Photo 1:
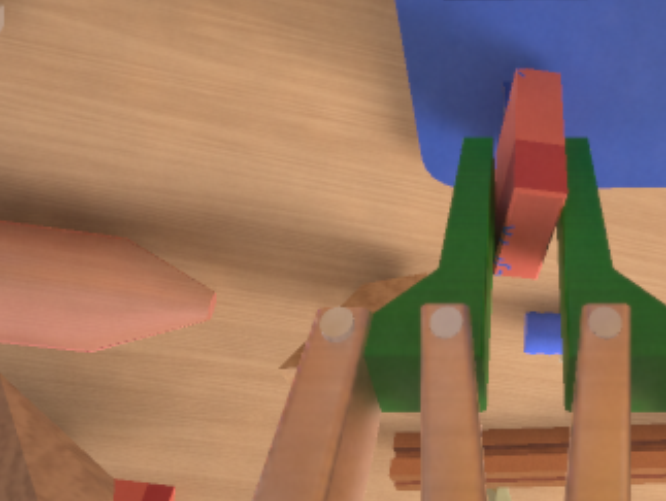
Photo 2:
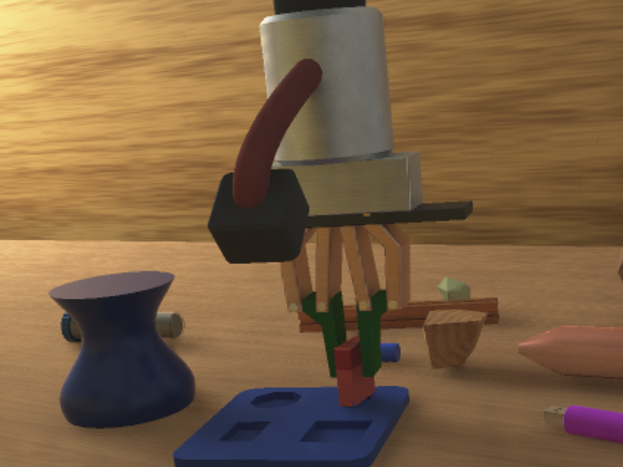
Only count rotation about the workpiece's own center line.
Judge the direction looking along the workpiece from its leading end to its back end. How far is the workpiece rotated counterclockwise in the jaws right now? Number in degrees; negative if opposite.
+11
